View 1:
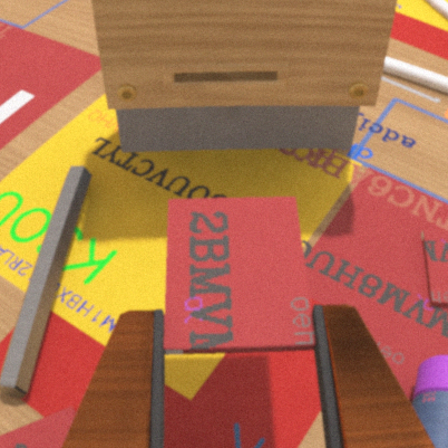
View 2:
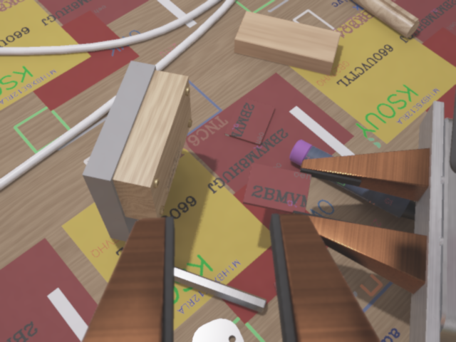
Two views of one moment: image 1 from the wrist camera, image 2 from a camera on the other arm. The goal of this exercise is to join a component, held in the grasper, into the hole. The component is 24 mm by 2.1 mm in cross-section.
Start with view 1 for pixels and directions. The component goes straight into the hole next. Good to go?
Yes. It's lined up and straight, so slide it straight in.
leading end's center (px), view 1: [232, 200]
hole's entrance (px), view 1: [225, 77]
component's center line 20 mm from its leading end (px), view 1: [236, 288]
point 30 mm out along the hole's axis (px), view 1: [230, 166]
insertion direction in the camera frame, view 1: [-0.05, -0.80, 0.60]
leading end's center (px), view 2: [247, 182]
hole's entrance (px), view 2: [174, 167]
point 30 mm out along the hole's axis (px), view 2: [229, 179]
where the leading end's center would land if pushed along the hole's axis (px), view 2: [174, 167]
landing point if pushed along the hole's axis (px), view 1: [225, 77]
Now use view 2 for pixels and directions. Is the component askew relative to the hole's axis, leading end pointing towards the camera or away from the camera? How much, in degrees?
0.1° away
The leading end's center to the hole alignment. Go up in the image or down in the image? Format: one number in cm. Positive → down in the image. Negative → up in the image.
0.00
